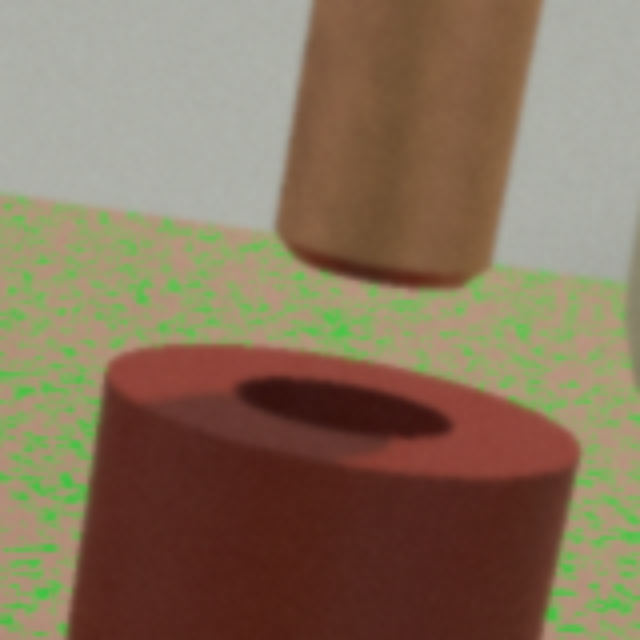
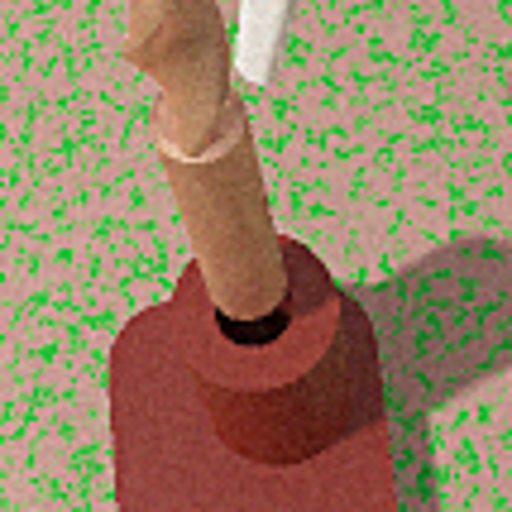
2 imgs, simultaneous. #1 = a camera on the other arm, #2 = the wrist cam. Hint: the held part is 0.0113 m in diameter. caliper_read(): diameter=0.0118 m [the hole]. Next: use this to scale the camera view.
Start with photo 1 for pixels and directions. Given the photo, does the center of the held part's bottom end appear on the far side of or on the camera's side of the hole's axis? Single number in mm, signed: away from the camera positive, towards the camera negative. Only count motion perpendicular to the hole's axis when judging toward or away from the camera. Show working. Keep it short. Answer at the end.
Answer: Photo 1: bottom at (378, 268), hole at (343, 407)
Photo 2: bottom at (248, 285), hole at (253, 309)
Let g be the gap along the axis, d the offset away from photo 1's camera, and s the offset to the right in photo 1
s ≈ 0.5 mm
In photo 1 it looks 7.1 mm out along the axis: 0.98 g + 0.21 d = 7.1
In photo 2 it looks 3.5 mm out along the axis: 0.36 g - 0.67 d + 0.65 s = 3.5
Solving: g = 7.4 mm, d = -0.8 mm
So: -0.8
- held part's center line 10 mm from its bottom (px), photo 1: (415, 67)
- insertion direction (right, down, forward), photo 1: [-0.15, 0.89, 0.43]
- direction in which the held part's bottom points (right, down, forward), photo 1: [-0.15, 0.89, 0.43]
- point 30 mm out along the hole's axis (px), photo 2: (230, 231)
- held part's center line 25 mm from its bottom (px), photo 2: (227, 217)
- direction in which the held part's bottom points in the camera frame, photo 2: [0.20, 0.36, 0.91]
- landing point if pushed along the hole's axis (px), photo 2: (253, 303)
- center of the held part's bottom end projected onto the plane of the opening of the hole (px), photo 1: (352, 412)
